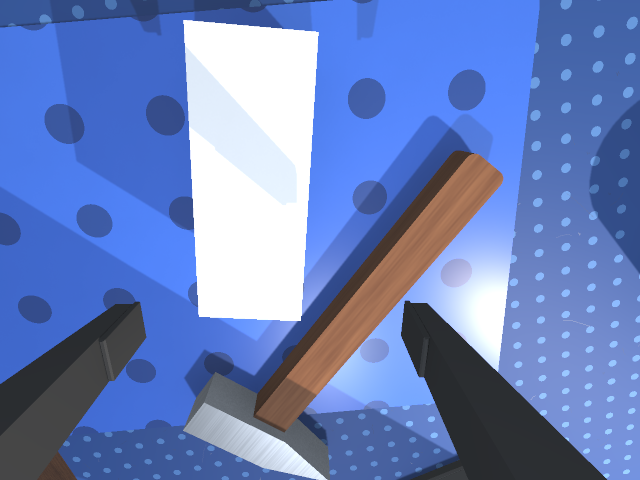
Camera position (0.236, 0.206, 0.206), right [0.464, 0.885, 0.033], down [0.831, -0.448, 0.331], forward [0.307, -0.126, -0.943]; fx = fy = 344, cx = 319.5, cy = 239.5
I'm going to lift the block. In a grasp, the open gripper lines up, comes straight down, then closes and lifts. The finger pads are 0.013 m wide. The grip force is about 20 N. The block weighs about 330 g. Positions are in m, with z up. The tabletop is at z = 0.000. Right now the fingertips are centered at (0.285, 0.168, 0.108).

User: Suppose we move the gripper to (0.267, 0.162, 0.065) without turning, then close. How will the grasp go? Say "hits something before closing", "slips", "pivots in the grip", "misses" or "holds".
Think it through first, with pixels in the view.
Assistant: Open fingertips: (151, 238) and (348, 238)
Their height above the table: 0.065 m
Way in: clear.
The fingers overlap it by 0.005 m from their tips.
Width at the pads: 0.045 m
Once gripped, the pads press on it head-on.
Weight: about 330 g
Center of mass: (262, 178), 0.020 m horizontally from the middle of where it's gripped
The pads can hold that.
Answer: holds
